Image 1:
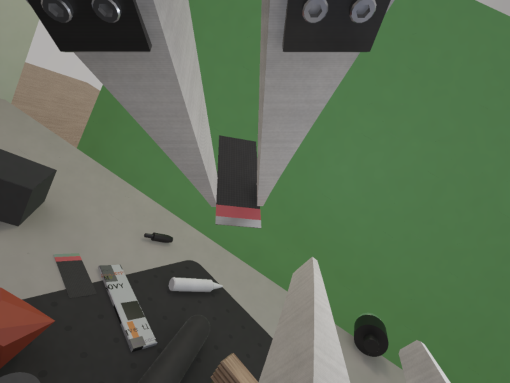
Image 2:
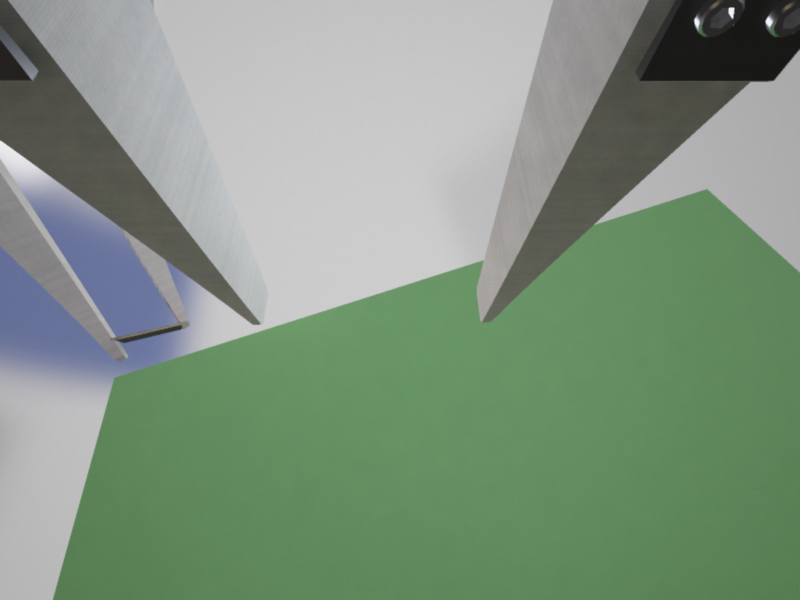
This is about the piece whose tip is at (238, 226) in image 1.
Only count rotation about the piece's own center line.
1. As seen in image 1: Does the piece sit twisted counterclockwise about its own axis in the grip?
no
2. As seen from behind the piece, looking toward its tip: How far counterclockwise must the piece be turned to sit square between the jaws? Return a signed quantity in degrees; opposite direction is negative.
-15
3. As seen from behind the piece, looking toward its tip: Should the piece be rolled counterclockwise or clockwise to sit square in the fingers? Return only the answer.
clockwise
